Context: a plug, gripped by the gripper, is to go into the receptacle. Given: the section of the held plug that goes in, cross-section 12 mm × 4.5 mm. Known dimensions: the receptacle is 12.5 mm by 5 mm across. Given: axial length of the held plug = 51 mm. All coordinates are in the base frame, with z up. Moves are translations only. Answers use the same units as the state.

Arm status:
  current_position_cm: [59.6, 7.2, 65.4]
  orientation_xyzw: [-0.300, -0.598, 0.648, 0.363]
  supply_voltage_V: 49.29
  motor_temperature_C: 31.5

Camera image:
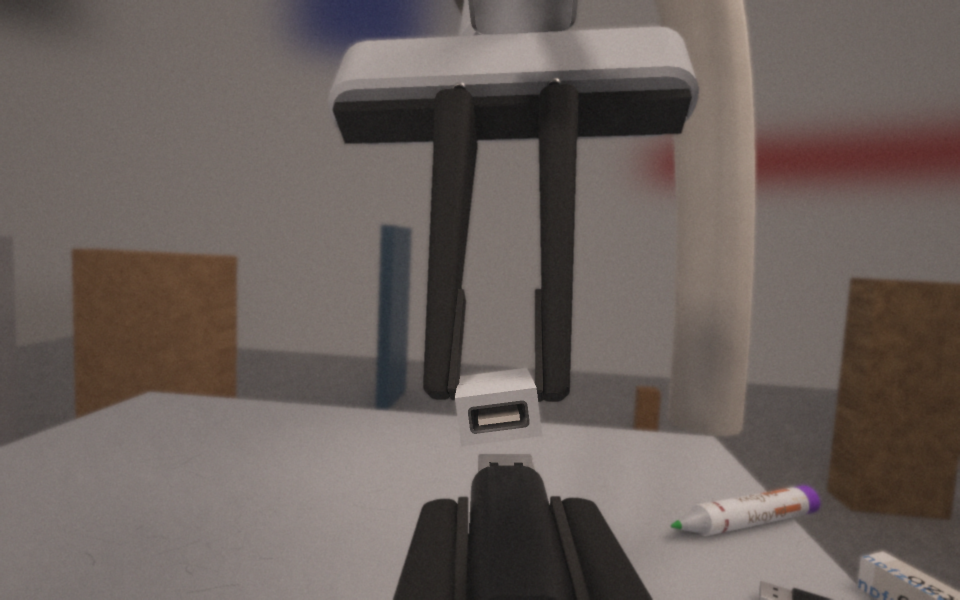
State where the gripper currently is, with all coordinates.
[59.6, 7.2, 65.4]
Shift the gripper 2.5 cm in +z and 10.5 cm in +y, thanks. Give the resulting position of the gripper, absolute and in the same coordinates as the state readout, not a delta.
[59.6, 17.7, 67.9]
